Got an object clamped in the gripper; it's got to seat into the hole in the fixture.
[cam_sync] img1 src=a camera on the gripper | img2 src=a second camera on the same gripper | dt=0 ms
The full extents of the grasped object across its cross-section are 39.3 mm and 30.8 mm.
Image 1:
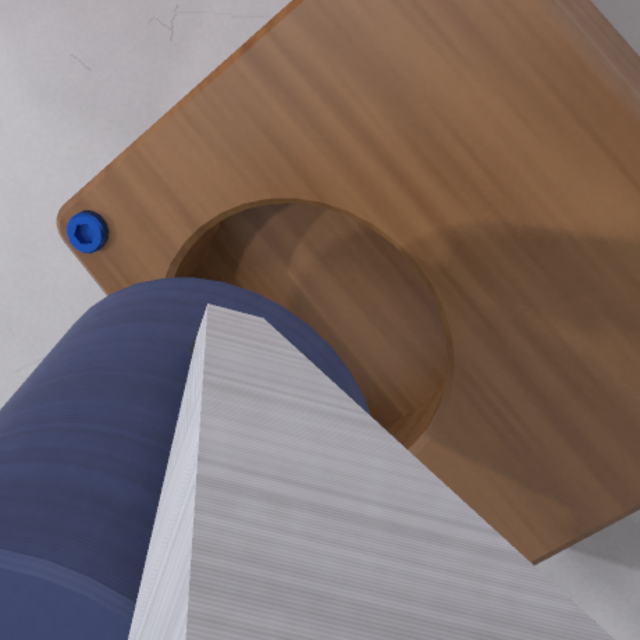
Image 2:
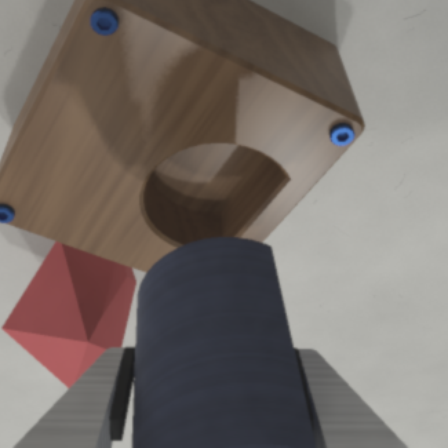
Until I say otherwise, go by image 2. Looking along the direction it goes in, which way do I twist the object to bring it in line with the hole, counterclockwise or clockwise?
Twist it 30° clockwise.
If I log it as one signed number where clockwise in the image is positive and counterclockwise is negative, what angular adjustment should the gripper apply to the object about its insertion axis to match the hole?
30°
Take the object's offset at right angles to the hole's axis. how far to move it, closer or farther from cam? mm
closer, 2.9 mm
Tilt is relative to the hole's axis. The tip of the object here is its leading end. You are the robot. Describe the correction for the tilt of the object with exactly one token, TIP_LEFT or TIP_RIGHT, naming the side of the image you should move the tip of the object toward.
TIP_RIGHT
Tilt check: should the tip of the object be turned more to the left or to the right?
right
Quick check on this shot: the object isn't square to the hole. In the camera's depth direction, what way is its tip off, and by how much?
Away from the camera, 5°
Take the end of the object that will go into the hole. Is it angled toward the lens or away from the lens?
Away from the lens
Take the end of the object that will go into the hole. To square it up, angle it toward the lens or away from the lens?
Toward the lens
